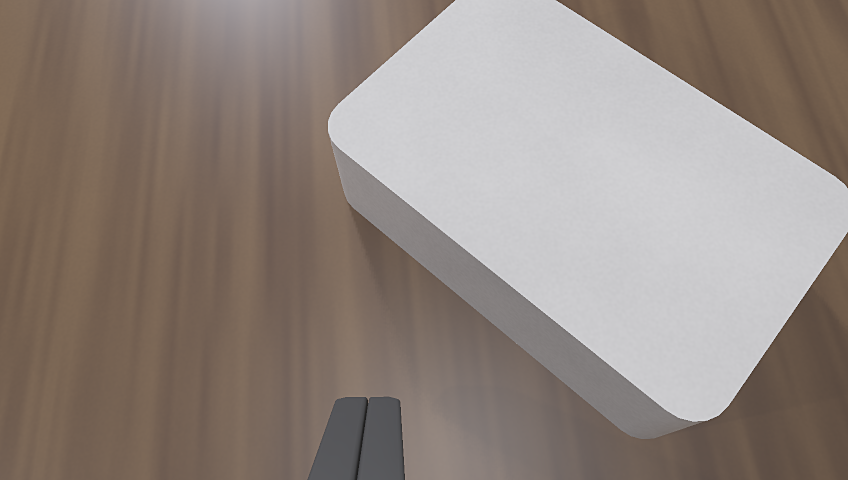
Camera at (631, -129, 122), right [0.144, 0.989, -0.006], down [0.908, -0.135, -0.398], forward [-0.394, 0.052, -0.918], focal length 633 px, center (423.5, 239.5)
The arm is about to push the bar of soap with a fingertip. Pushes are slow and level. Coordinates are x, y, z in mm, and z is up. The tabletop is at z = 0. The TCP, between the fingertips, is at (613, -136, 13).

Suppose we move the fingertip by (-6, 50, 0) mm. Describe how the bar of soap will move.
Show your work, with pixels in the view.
The push goes from (368, 406) to (646, 331).
In the view, it goes mostly right.
The center of mass is at (569, 193).
The push's line passes below the center of mass.
Pushing right, below the center of mass, turns it counterclockwise.
Answer: It slides, and turns counterclockwise by about 20° (seen from above).

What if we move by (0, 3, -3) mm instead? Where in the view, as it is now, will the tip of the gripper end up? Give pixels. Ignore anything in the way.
(387, 406)

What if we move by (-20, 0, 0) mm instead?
(356, 292)

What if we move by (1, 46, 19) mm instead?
(672, 344)
